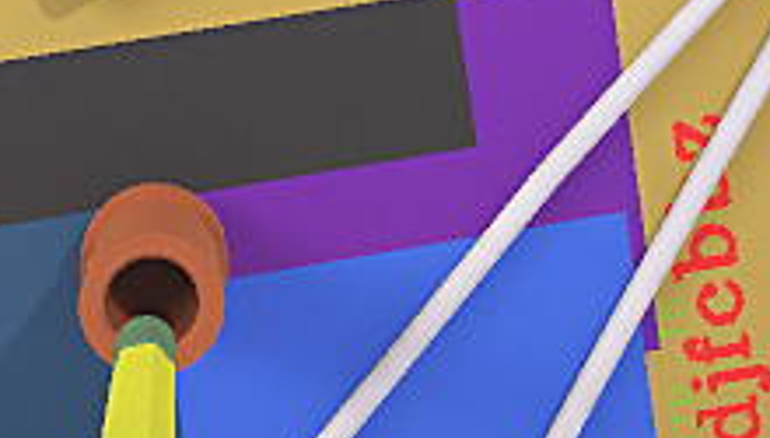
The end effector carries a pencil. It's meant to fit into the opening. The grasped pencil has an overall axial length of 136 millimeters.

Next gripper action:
It's lined up and straight, so push it straight in.
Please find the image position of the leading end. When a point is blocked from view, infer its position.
(146, 343)
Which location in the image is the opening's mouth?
(152, 305)
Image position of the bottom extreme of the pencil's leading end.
(146, 366)
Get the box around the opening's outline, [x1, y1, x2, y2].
[104, 258, 199, 351]
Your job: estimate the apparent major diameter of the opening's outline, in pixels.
95 px
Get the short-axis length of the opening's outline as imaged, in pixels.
93 px
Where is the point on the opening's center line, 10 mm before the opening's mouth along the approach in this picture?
(150, 321)
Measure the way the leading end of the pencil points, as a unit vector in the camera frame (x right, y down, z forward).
[-0.06, -0.06, 1.00]
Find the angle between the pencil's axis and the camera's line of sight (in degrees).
15.8 deg
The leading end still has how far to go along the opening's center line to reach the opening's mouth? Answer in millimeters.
Hard to tell from nearly end-on: roughly 13 to 34 mm. A look from the side would settle it.
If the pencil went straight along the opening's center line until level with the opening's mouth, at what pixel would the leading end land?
(148, 311)
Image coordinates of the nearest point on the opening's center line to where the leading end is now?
(150, 337)
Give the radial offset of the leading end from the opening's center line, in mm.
1.1 mm
